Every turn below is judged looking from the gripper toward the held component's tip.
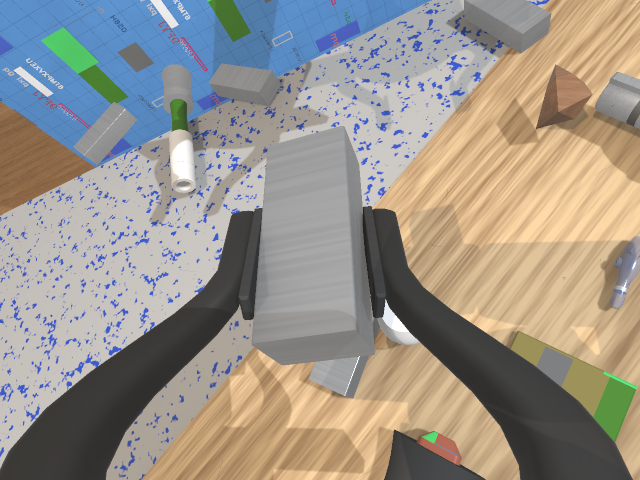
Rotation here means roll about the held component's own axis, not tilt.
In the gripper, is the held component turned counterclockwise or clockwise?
counterclockwise
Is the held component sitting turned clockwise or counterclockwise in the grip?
counterclockwise
